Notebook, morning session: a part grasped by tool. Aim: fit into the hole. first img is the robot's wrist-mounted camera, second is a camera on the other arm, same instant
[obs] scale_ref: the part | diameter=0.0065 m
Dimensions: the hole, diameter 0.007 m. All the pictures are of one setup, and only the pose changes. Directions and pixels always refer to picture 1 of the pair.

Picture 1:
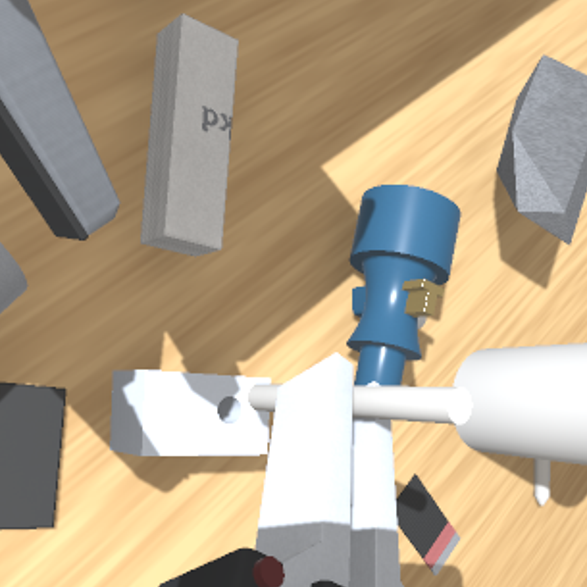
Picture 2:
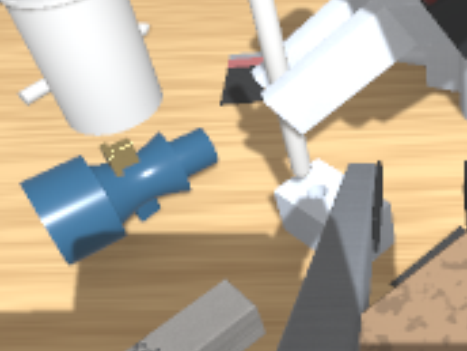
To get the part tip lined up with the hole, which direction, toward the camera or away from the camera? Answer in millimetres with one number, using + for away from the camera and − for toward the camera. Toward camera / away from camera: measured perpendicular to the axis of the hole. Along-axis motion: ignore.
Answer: 0
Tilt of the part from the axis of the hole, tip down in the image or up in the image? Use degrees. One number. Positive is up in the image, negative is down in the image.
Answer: 0
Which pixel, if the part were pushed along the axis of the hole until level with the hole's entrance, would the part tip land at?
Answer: (230, 396)

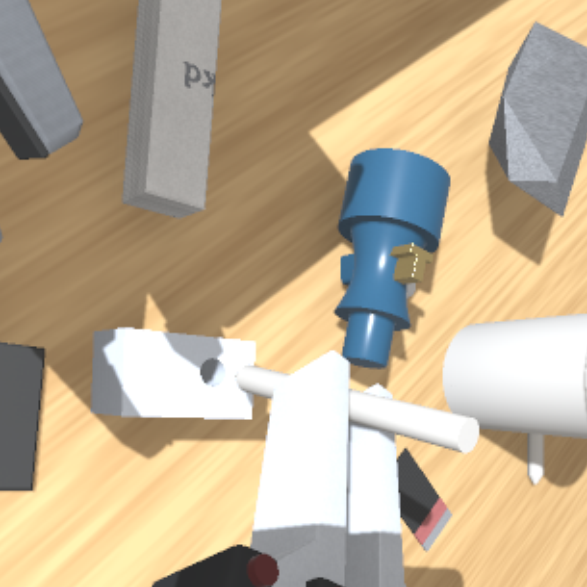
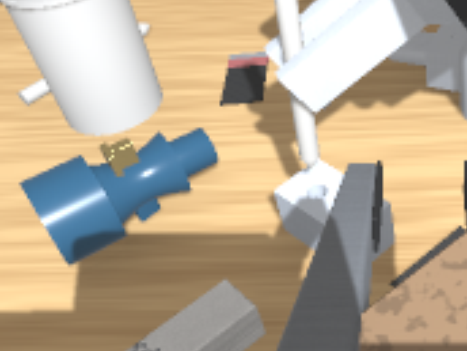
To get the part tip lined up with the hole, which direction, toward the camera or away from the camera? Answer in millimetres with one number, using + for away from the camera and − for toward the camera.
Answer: -1
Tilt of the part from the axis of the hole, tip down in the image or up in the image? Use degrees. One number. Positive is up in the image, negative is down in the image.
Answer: +9
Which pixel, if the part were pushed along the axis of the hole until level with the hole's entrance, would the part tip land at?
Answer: (216, 375)

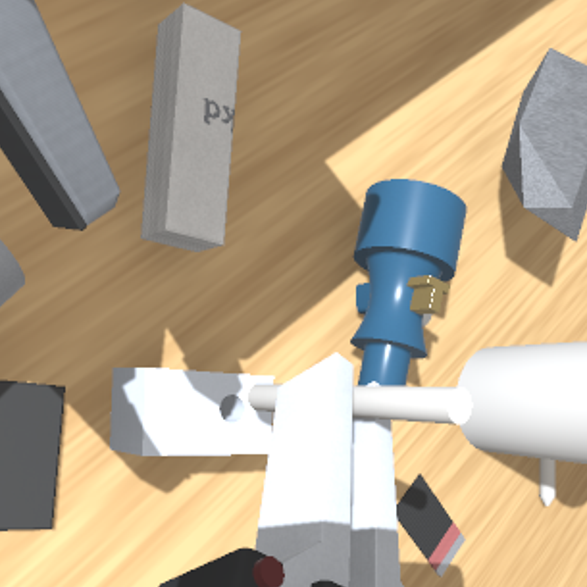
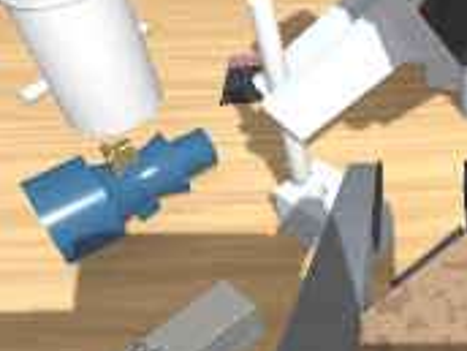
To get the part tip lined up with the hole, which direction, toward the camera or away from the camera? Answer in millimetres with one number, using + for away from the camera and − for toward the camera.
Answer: -2
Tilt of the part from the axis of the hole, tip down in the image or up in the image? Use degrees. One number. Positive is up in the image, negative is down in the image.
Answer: 0
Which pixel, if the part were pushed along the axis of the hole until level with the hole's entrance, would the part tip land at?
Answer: (238, 396)

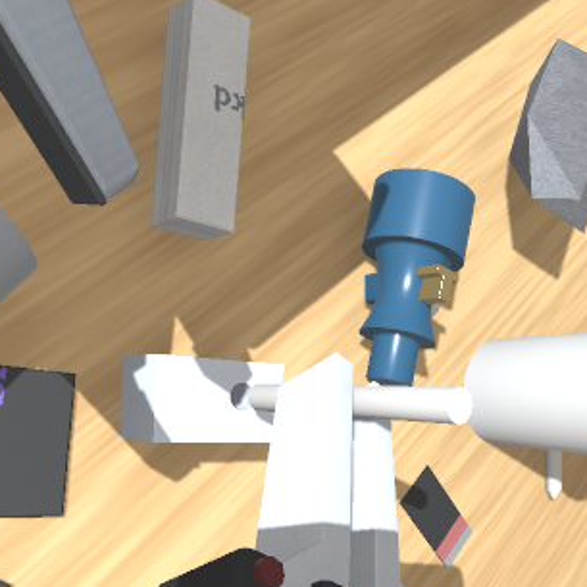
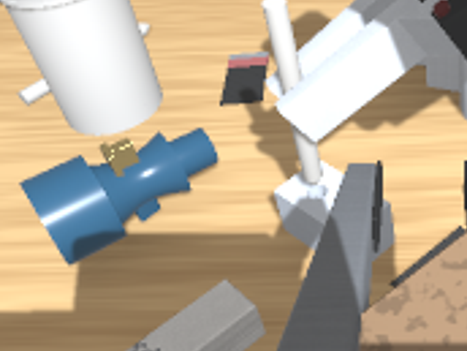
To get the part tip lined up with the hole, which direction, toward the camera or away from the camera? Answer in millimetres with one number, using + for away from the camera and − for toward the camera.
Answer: 0
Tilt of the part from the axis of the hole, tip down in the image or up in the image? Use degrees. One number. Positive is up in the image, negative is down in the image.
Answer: 0
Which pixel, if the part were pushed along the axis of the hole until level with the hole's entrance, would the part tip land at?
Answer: (242, 396)
